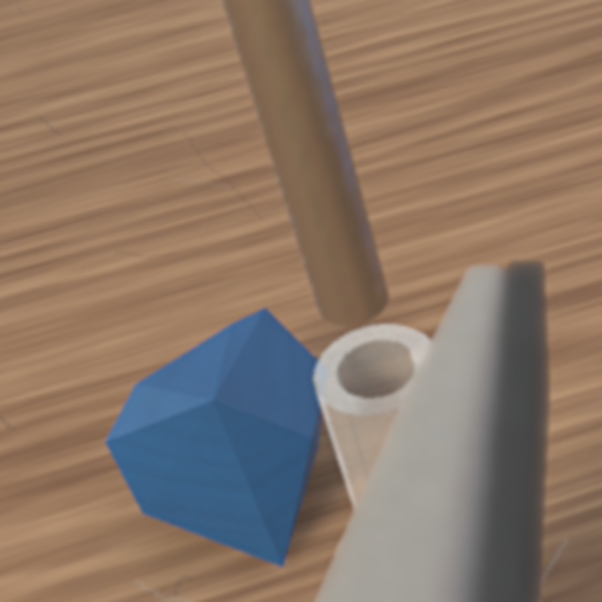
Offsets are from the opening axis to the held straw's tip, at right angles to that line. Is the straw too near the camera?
No
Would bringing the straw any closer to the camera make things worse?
No
